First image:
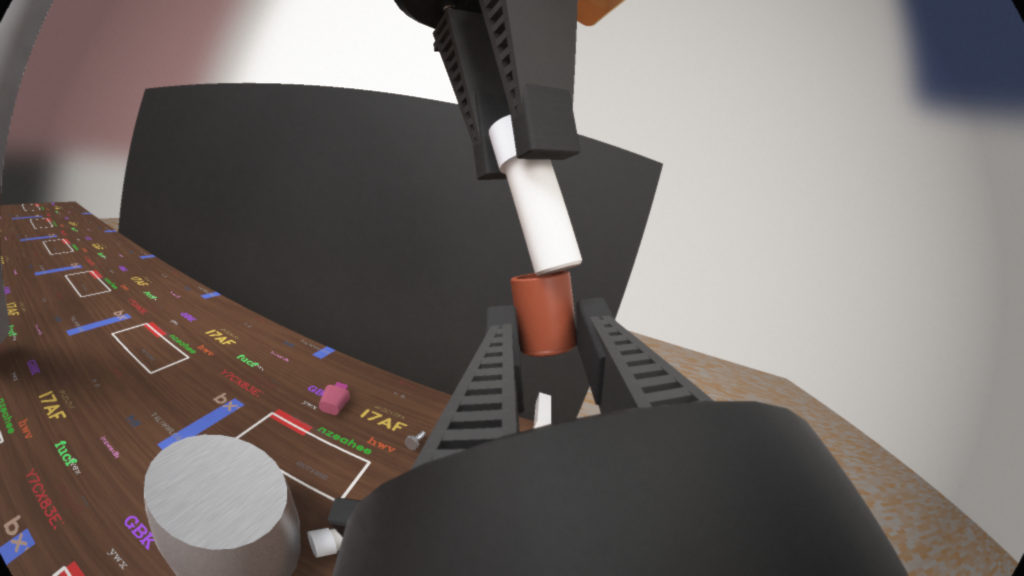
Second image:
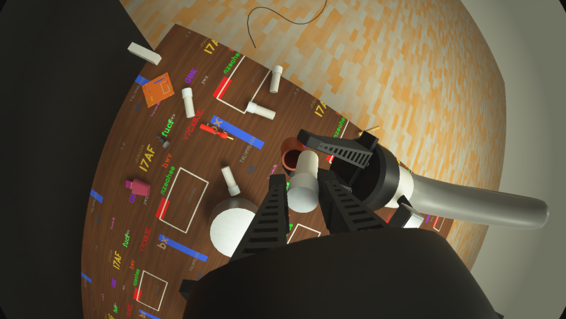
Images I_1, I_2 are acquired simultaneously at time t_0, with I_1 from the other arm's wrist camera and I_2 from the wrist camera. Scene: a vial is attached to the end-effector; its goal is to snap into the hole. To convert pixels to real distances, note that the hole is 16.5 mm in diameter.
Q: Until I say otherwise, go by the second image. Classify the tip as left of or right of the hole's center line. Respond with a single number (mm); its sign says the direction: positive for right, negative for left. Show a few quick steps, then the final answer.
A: Tip at (308, 158), hole at (294, 159)
Gap along the axis ≈ 1.6 mm
Pushed straight in, it lands at (308, 157)
Its miss has a component of 13.6 px right
Scale that way ≈ 1.27 px/mm
Offset = 13.6 / 1.27 = 10.7 mm
Answer: +10.7
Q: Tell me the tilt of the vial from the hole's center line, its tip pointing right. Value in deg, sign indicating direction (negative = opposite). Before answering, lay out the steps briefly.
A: Tip at (308, 158)
50 mm back along its center line: (302, 198)
If it were straight, that would be at (321, 194)
The difference has a component of 19.1 px left
At about 1.79 px/mm, that's 19.1 / 1.79 = 10.7 mm
Its back end leans asin(10.7 / 50) = 12° that way, so its tip points right
Answer: +12
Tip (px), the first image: (559, 269)
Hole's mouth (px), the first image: (539, 274)
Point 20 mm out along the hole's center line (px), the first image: (532, 216)
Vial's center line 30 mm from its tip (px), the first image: (533, 182)
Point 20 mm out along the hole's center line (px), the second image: (296, 171)
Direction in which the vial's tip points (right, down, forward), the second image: [0.18, -0.45, 0.88]
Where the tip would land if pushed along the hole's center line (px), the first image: (560, 275)
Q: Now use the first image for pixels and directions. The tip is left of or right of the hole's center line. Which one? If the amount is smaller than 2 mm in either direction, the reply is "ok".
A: Right
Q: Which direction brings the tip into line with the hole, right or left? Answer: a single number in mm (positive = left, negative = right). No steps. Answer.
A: +6.6
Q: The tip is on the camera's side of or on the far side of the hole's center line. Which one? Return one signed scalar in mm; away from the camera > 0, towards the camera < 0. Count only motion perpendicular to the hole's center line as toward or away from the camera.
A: -8.6
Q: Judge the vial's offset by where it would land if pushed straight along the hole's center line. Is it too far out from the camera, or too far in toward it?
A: Too far in toward the camera, 8.6 mm.
